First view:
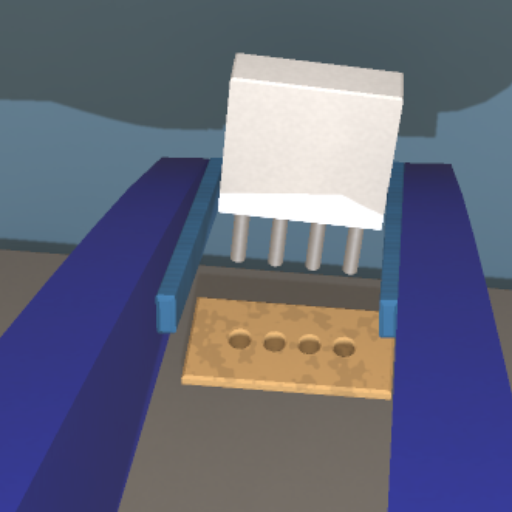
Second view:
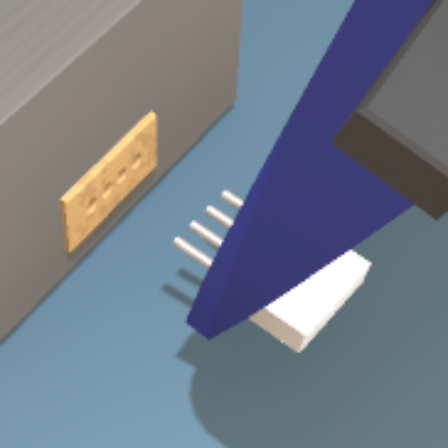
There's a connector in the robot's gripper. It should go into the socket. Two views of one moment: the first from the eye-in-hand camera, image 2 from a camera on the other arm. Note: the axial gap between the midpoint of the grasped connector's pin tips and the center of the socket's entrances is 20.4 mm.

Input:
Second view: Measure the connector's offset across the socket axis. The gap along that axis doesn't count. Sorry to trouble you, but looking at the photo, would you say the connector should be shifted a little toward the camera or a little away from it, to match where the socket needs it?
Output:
away
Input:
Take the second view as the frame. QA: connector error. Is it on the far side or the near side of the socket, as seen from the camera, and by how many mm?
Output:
Near side, 2 mm
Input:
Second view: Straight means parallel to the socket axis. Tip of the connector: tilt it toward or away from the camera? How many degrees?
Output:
Away, 4°
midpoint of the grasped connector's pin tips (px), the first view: (294, 263)
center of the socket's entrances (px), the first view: (292, 342)
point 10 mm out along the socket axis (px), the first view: (294, 298)
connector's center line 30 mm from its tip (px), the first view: (318, 81)
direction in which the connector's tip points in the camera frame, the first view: [-0.15, 0.85, 0.50]
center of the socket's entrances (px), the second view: (114, 183)
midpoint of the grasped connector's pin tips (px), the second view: (200, 216)
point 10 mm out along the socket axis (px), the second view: (155, 203)
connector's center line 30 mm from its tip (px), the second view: (331, 304)
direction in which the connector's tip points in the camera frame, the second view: [-0.76, -0.55, 0.35]
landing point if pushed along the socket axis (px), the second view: (114, 174)
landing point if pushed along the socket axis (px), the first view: (289, 356)
